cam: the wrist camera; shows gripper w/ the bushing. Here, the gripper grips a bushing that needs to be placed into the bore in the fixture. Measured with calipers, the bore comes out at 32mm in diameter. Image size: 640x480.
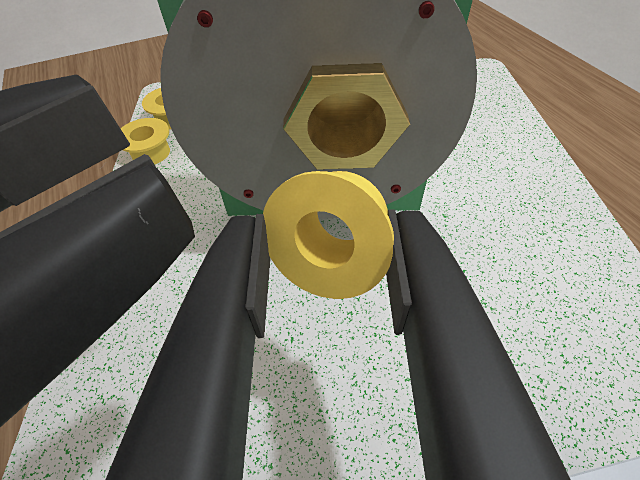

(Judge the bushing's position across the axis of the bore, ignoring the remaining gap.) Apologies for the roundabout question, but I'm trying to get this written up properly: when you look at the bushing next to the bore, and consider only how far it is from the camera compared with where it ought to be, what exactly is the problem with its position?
It's too close to the camera
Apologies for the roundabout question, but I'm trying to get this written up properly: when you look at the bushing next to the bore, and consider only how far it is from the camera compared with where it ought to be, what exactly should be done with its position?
Move it farther from the camera
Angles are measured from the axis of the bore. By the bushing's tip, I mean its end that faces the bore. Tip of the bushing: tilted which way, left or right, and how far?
18° to the right
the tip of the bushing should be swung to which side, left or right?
left
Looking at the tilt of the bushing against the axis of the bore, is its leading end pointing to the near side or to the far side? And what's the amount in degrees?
Far side, 26°
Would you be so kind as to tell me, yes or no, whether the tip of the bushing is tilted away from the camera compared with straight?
Yes
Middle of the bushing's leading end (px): (343, 215)
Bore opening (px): (346, 127)
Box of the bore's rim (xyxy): [307, 91, 385, 157]
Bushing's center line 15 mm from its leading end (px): (328, 234)
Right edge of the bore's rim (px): (385, 123)
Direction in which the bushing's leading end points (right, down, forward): [0.35, -0.45, 0.82]
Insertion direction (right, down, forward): [-0.01, -0.79, 0.61]
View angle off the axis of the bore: 36°
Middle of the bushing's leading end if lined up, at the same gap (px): (354, 217)
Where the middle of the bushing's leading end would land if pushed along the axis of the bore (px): (337, 124)
